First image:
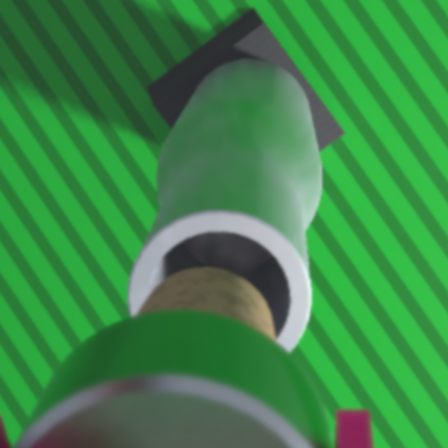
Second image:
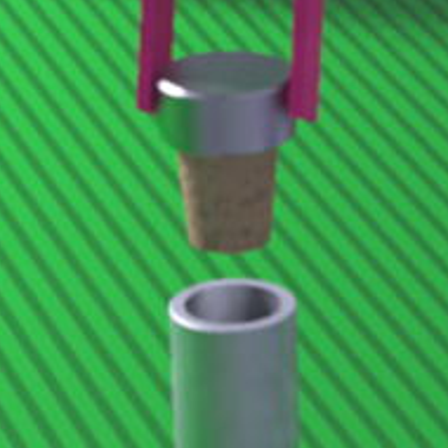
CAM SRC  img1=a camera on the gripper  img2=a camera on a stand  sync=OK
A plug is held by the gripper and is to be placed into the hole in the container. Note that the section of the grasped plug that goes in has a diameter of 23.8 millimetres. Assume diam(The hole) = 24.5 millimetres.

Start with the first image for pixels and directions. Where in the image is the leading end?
x=205, y=331

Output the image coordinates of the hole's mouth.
x=219, y=299

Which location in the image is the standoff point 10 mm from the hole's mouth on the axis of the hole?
x=214, y=326

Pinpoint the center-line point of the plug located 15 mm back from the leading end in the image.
x=194, y=386

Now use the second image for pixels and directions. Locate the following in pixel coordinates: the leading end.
x=230, y=238

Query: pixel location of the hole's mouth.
x=233, y=304

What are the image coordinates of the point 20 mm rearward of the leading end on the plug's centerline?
x=228, y=161

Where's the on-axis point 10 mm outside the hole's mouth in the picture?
x=231, y=266

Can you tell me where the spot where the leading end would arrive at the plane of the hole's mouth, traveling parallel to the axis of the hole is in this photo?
x=232, y=310

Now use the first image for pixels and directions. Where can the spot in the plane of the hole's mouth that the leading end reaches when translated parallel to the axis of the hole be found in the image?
x=215, y=278

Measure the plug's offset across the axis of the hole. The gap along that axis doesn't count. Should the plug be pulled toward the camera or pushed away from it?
pushed

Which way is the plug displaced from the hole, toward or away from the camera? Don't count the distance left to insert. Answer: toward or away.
toward

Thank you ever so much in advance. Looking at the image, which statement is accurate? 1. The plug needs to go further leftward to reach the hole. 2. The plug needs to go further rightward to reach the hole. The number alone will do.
2

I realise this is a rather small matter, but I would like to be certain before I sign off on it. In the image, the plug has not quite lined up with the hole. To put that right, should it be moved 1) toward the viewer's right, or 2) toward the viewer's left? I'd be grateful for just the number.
1

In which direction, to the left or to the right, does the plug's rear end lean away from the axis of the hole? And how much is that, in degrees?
0 degrees
